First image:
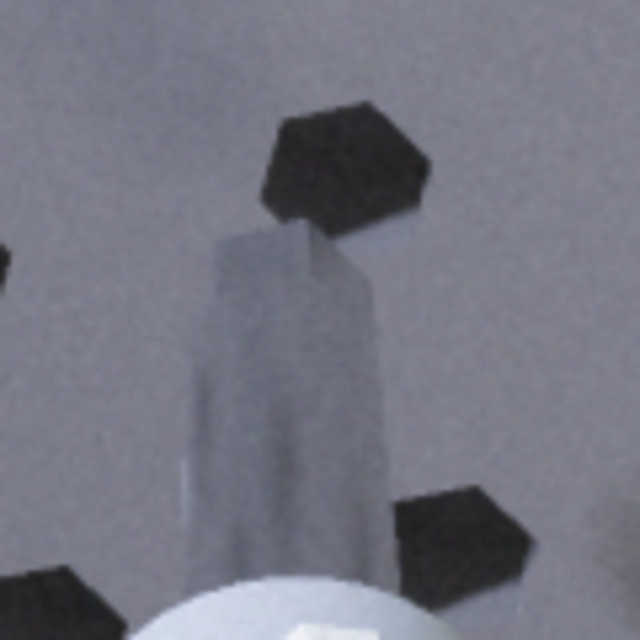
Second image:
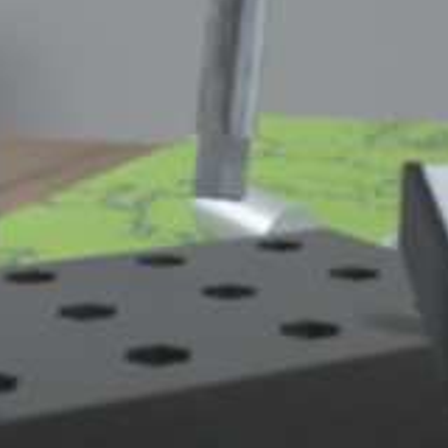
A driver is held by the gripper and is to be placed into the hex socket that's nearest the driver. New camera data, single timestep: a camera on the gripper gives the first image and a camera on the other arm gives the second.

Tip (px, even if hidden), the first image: (281, 299)
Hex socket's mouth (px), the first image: (345, 182)
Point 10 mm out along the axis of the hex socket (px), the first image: (325, 255)
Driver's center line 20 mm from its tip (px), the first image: (286, 437)
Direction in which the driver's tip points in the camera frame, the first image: [0.03, -0.32, 0.95]
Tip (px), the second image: (218, 199)
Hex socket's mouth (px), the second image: (228, 291)
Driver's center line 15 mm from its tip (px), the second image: (228, 102)
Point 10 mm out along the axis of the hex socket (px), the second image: (228, 228)
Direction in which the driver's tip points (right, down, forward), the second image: [-0.10, 0.99, -0.04]
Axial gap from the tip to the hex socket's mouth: 14.6 mm
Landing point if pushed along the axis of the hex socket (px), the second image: (218, 293)
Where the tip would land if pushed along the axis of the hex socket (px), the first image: (314, 190)

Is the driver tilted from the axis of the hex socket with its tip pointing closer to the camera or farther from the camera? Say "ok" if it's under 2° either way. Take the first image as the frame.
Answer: Farther

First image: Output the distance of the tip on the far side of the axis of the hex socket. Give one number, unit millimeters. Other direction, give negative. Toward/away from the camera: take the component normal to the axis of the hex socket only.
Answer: +0.9

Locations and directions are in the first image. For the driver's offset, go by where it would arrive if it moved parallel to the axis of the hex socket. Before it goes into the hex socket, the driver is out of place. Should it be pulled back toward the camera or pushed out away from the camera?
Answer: Pulled back

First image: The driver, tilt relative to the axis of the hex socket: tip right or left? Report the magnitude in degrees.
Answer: 5.8° left

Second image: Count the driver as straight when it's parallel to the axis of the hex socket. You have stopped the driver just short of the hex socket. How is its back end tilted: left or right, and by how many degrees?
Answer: Right, 5.9°

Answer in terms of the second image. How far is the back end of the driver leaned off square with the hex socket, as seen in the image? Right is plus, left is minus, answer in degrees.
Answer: 5.9°
